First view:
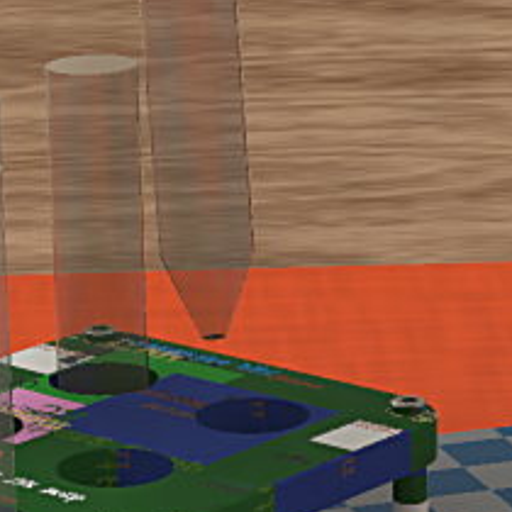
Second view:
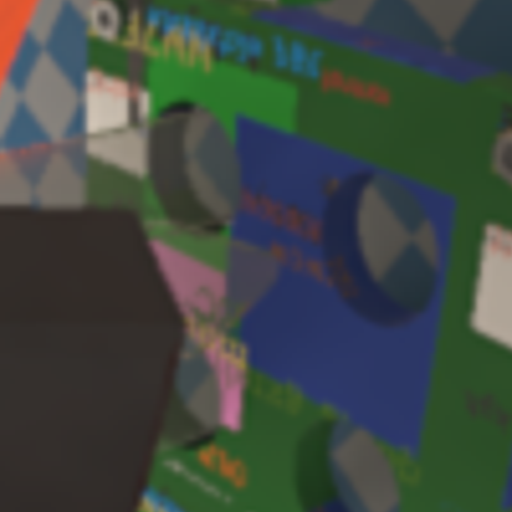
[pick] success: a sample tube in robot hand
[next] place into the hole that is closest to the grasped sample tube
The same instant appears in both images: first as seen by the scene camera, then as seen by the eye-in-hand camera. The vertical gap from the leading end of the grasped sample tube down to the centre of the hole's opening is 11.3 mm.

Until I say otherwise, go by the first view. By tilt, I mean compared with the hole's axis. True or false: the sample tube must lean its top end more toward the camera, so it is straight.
True

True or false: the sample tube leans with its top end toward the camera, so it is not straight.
False

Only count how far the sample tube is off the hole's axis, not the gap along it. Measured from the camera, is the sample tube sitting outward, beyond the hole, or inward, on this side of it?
Outward

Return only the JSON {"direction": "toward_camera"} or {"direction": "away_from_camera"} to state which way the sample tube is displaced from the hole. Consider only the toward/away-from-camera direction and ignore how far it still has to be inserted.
{"direction": "away_from_camera"}

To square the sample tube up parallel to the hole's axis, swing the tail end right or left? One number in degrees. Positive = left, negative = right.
-2.7
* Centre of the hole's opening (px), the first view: (252, 415)
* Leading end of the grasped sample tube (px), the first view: (213, 337)
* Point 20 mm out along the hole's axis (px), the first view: (248, 284)
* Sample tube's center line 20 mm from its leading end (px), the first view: (203, 203)
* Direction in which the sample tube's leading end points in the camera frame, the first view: [0.09, 0.98, 0.18]
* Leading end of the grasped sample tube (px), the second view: (268, 266)
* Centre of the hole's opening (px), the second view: (377, 250)
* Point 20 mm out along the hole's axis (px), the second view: (250, 292)
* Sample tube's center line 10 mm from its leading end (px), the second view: (195, 283)
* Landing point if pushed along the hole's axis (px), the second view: (337, 244)
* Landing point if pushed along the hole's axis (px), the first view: (215, 410)

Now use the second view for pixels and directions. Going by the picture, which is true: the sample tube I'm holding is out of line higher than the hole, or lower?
higher

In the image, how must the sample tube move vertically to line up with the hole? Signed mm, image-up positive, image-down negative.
-1.9 mm

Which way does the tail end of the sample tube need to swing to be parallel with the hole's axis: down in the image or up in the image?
Down

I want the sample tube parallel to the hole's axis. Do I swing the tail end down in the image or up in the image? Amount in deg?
3.4° down
